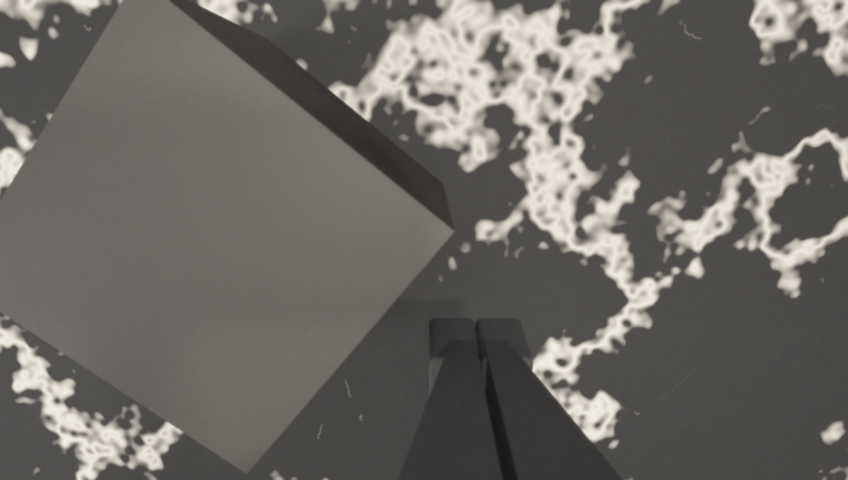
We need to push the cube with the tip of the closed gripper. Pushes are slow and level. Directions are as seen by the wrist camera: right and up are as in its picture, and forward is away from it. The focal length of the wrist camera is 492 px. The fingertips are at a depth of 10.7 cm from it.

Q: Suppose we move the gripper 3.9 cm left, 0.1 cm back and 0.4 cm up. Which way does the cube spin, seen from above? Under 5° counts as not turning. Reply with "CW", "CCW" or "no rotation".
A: CW

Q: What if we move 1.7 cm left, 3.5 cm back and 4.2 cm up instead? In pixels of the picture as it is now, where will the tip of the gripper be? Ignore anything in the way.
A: (383, 120)

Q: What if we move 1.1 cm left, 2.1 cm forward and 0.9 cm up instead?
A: (422, 299)

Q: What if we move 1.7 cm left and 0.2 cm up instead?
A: (393, 344)
